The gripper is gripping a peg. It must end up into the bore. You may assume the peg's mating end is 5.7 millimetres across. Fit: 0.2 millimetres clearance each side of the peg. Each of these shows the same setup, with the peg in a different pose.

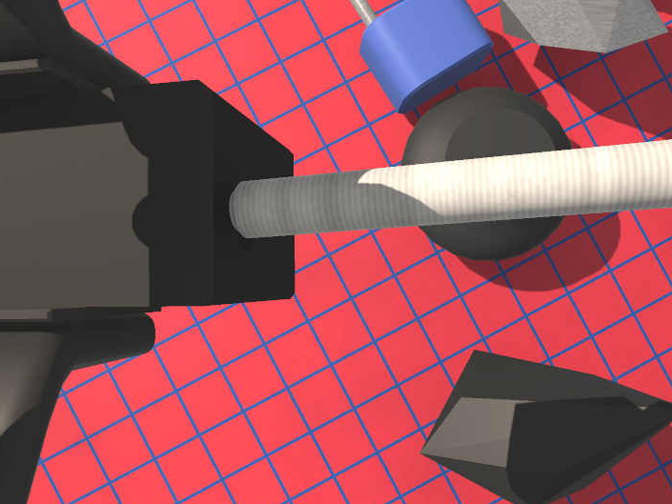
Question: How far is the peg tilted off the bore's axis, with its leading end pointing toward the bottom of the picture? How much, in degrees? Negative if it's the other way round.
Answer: 2

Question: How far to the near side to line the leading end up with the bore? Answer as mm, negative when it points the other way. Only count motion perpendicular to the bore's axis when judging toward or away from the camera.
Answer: -5.5

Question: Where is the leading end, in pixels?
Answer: (236, 210)

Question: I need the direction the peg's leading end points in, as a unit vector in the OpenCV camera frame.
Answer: [-0.96, 0.05, 0.26]

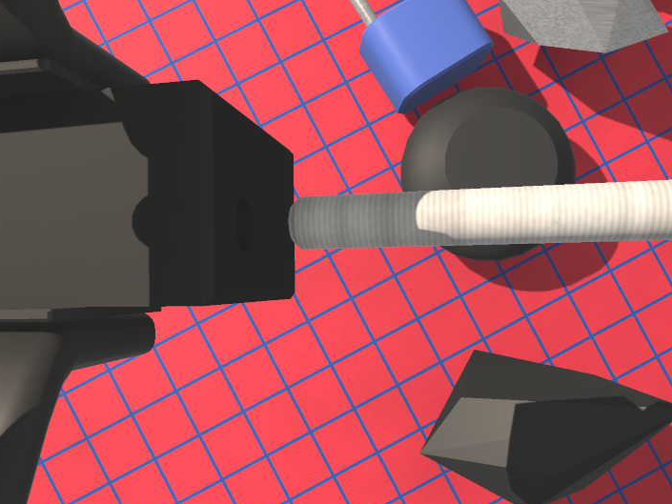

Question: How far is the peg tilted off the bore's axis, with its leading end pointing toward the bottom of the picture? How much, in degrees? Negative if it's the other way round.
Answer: 0

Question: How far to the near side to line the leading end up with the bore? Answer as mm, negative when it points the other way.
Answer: 0.0

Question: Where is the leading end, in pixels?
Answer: (293, 223)

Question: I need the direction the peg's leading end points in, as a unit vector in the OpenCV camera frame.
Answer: [-0.98, 0.01, 0.22]

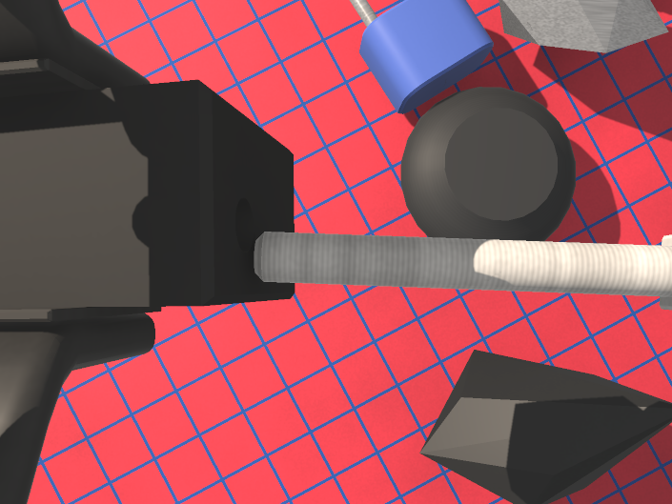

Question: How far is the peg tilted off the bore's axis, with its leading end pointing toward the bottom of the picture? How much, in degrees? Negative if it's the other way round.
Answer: -4

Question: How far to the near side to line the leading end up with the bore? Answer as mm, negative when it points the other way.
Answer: 1.8

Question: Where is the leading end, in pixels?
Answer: (256, 256)

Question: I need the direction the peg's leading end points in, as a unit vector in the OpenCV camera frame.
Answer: [-1.00, -0.04, 0.02]

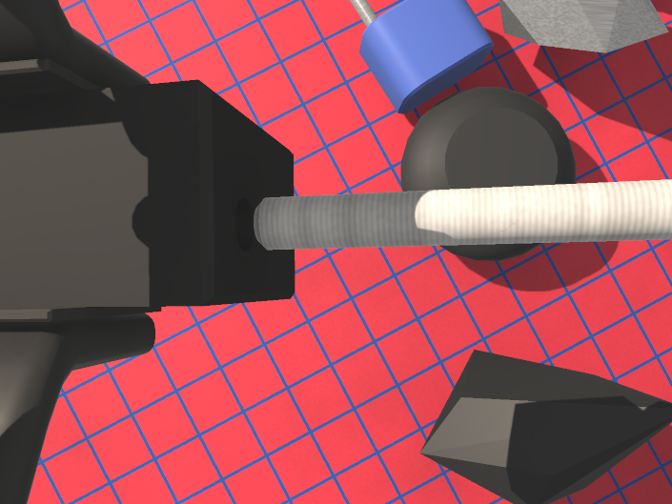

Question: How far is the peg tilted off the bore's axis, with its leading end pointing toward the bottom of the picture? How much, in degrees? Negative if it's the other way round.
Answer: 0

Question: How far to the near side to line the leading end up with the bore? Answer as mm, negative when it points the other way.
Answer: -0.1

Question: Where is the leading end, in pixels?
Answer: (259, 224)

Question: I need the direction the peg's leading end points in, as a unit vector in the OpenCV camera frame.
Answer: [-0.98, 0.01, 0.22]
